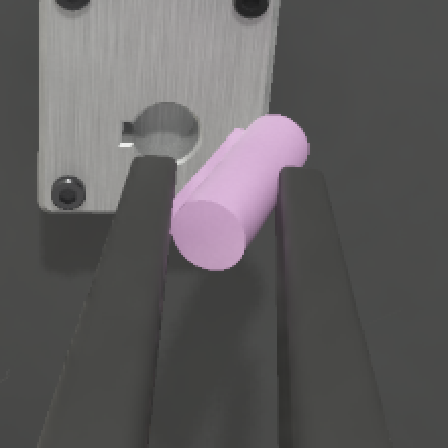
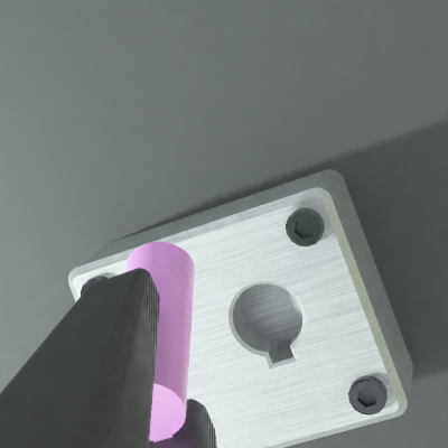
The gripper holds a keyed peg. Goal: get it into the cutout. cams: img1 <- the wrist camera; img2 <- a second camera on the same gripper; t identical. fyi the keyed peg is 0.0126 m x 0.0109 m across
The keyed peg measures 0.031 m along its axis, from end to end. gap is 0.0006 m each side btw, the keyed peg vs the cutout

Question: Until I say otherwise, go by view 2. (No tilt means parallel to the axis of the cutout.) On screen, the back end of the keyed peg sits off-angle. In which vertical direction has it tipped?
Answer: Down

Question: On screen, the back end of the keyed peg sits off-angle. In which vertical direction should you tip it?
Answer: Up

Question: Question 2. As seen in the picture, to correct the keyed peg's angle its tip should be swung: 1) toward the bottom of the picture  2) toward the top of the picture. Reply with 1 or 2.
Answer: 1

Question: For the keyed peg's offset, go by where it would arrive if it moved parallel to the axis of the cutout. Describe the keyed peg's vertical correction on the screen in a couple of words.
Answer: Move it down

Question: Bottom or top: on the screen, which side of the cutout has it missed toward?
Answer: top

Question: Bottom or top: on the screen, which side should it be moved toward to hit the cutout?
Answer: bottom

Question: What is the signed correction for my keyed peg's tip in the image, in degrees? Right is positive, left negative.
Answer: 9.5°

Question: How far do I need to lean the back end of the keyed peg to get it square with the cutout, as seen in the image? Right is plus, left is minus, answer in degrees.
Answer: -9.5°

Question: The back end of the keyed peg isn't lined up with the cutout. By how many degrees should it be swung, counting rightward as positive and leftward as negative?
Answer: -9.5°

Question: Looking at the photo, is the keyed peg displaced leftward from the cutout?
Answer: Yes

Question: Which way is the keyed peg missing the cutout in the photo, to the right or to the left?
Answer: It's missing it to the left.

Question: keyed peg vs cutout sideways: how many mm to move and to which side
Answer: 13.7 mm, right
